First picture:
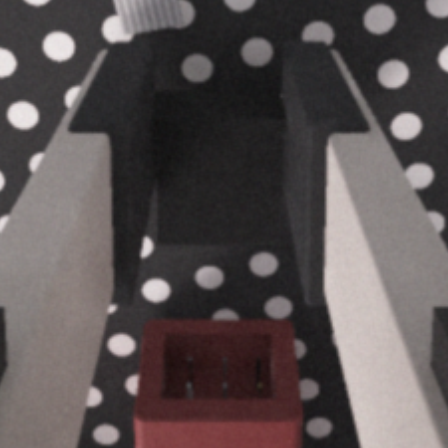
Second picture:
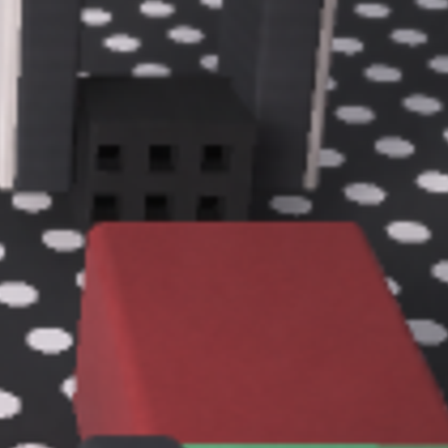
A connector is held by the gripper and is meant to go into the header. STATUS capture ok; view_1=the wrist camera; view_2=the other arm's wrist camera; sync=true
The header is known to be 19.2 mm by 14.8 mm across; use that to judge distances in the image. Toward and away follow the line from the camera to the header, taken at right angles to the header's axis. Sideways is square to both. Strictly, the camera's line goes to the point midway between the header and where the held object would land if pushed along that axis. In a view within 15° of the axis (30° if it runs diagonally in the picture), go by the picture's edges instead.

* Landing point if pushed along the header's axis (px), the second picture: (214, 317)
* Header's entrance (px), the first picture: (218, 364)
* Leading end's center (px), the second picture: (170, 183)
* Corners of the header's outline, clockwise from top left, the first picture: (165, 333), (271, 333), (276, 399), (160, 399)
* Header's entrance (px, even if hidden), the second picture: (213, 317)
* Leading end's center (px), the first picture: (218, 224)
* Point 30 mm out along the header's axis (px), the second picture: (168, 179)

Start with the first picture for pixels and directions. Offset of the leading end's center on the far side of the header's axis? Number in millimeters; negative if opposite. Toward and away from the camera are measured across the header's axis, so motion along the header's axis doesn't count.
0.0
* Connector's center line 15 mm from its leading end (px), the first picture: (218, 135)
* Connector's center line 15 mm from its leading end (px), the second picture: (150, 145)

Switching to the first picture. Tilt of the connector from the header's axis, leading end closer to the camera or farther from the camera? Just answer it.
Closer

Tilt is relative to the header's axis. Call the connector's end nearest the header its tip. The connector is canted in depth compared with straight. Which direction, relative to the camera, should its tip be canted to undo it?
Away from the camera

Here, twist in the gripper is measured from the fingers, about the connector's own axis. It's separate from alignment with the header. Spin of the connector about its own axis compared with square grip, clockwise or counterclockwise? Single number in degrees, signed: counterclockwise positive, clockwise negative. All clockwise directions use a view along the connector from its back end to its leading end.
+1
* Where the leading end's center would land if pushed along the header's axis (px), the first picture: (218, 365)
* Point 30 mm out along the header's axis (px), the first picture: (218, 218)
